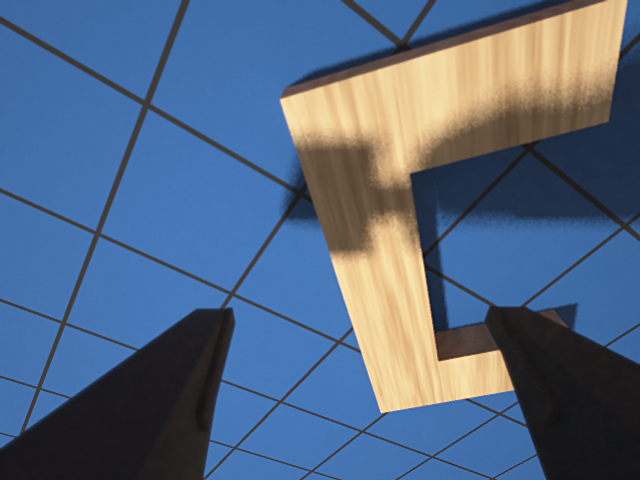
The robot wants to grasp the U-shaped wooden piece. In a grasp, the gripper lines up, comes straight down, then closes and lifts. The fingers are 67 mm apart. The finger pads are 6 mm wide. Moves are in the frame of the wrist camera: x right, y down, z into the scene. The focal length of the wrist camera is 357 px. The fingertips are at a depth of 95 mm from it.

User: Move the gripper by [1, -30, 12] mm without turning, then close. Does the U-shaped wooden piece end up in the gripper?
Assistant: Yes.

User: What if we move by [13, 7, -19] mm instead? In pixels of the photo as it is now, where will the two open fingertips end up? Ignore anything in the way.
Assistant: [273, 368] and [586, 366]
